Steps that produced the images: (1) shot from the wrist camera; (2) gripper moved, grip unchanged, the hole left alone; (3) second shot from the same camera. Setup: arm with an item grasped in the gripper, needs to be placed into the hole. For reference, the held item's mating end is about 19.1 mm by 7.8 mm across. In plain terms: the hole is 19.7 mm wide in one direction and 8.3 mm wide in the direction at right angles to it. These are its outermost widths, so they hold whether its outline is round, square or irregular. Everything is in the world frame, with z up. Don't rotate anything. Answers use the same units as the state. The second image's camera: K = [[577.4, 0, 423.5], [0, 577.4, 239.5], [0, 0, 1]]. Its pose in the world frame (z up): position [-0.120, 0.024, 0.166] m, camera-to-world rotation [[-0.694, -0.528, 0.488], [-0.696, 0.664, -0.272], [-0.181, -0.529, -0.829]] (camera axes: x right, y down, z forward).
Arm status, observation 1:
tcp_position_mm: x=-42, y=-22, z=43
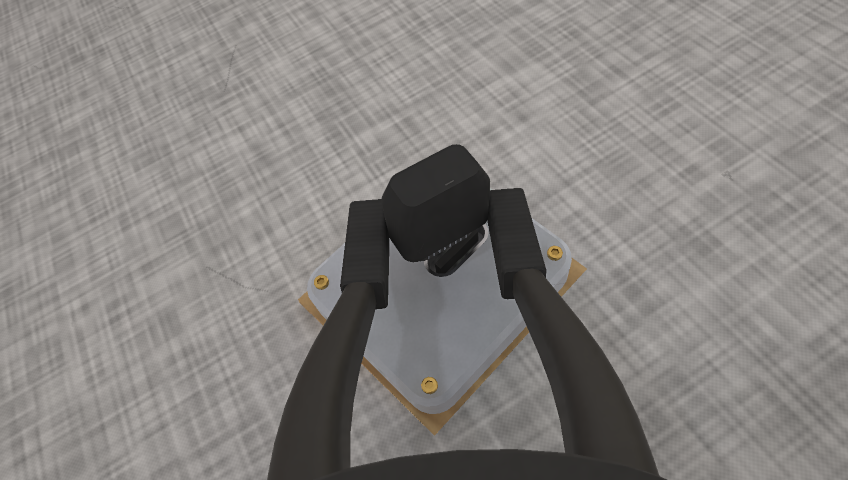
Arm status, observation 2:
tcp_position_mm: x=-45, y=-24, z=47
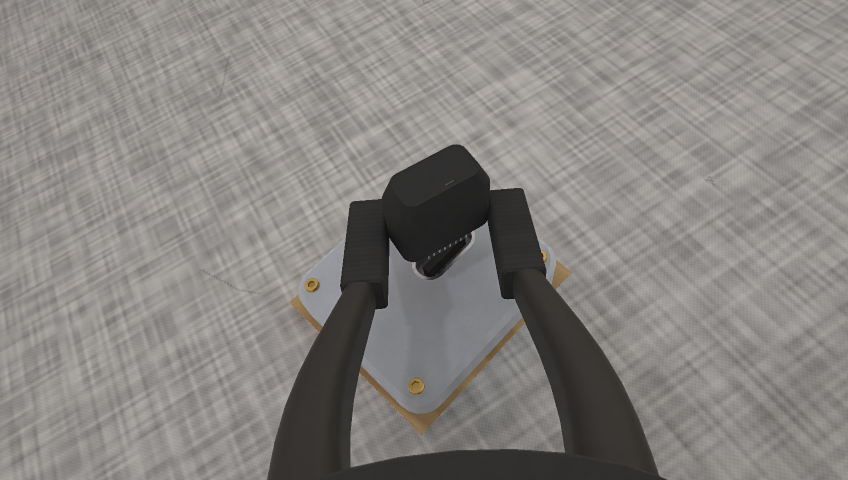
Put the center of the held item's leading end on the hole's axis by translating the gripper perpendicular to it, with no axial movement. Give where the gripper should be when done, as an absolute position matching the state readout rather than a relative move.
x=-43, y=-26, z=47
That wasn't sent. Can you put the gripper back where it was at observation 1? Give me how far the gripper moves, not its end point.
x=3, y=2, z=-4
